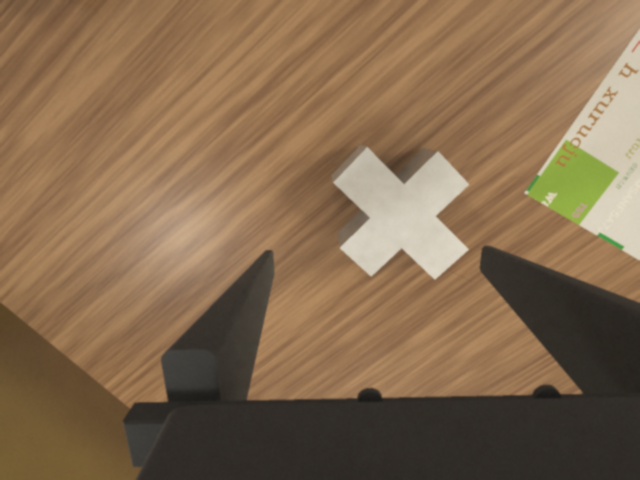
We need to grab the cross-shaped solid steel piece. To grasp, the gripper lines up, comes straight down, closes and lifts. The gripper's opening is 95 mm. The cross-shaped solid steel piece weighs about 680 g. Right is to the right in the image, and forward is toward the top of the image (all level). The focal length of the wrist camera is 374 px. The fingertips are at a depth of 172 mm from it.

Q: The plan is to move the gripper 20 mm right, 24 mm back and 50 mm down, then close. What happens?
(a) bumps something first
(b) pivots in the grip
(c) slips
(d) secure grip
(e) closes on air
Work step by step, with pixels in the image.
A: Open fingertips: (318, 270) and (474, 267)
Their height above the table: 11 mm
Way in: clear.
The fingers overlap it by 17 mm from their tips.
They meet a corner or a slope.
That's too steep for friction to hold.
Answer: c
